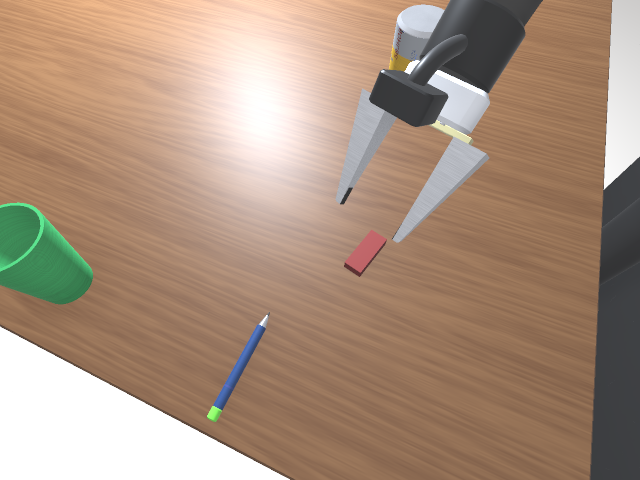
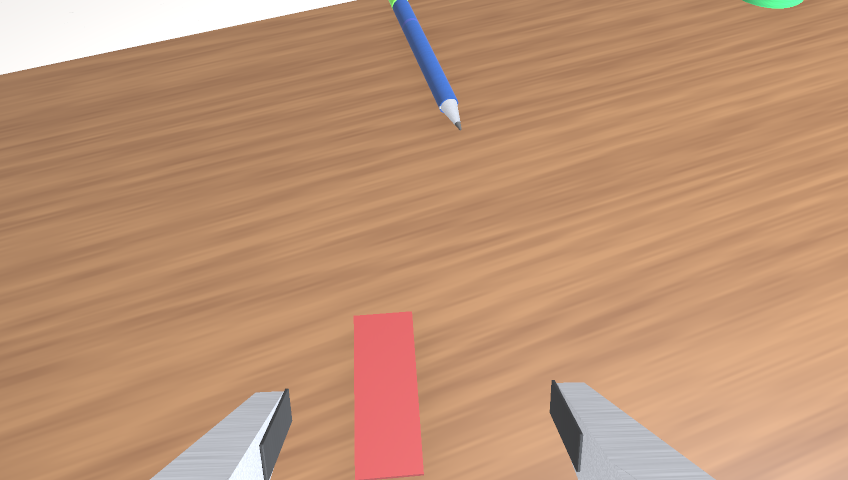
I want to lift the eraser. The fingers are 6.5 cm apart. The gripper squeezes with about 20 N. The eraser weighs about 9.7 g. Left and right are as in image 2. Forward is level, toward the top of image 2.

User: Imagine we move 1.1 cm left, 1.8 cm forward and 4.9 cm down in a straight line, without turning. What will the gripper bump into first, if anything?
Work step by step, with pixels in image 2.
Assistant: Path of the gripper's tip: [421, 400] to [392, 375]
Height above the table: 4.6 cm to -0.3 cm
After 4.8 cm, a finger hits the table at [488, 385].
Answer: The table
